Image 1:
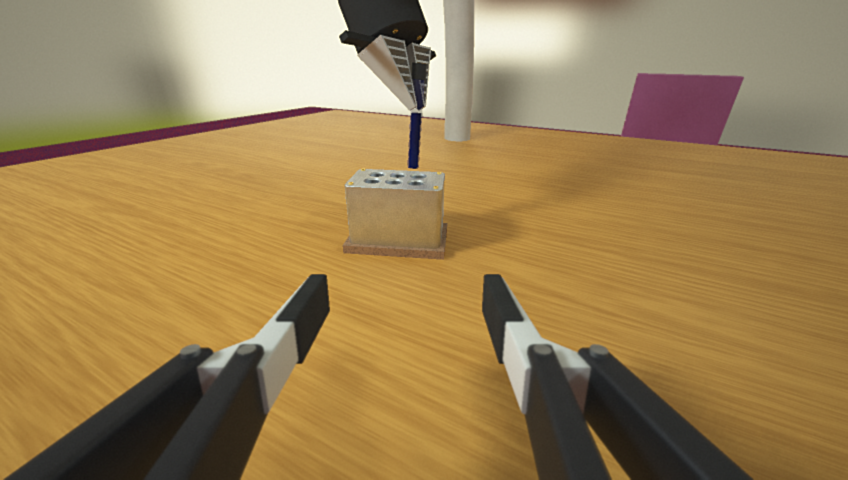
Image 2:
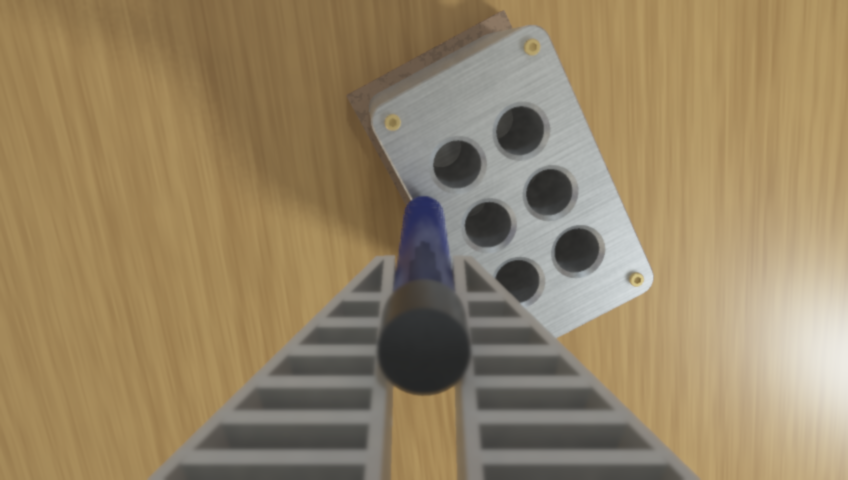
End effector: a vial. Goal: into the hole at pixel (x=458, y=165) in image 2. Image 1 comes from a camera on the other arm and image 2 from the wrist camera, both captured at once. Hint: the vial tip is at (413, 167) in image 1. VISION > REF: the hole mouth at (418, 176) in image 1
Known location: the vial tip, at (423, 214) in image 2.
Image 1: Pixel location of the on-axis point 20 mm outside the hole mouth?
(418, 154)
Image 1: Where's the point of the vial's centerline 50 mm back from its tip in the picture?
(416, 111)
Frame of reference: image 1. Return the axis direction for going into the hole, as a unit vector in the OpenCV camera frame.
[-0.01, 0.89, 0.46]
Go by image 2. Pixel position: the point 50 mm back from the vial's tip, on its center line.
(423, 269)
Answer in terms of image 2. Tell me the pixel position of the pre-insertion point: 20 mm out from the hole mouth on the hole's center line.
(469, 178)
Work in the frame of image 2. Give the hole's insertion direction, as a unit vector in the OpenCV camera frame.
[-0.09, -0.26, 0.96]
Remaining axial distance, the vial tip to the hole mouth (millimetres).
3.5 mm
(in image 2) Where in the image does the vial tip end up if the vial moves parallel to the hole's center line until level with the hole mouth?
(422, 212)
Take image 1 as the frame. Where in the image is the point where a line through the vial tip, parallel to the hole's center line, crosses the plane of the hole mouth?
(413, 171)
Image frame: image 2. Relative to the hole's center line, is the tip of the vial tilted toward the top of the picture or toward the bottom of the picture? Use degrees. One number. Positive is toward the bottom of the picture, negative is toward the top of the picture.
1
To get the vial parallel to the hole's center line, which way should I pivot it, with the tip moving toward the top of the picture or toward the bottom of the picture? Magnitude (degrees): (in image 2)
up, 1°
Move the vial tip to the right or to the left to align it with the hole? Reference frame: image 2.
right
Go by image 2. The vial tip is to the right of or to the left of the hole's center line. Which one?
left
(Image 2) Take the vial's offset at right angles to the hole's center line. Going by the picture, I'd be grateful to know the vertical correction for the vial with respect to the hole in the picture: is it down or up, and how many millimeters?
Up, 12.6 mm
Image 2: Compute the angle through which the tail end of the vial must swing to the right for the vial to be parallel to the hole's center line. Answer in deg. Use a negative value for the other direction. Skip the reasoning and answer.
5
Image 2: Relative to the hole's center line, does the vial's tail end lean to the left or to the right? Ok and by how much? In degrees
left, 5°
